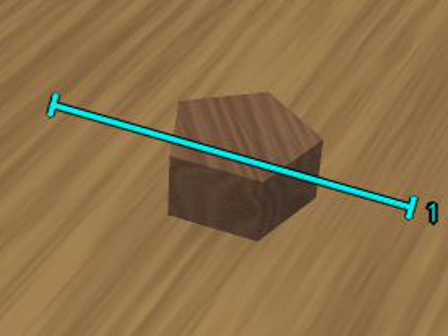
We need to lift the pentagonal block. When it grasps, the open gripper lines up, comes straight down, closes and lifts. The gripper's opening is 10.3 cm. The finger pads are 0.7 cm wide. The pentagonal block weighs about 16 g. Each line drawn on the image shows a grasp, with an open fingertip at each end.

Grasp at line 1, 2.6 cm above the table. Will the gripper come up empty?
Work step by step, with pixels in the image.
Open fingertips: [53, 104] and [411, 207]
Way in: clear.
Between the pads: nothing. They close 0.5 cm short of it.
Answer: Yes
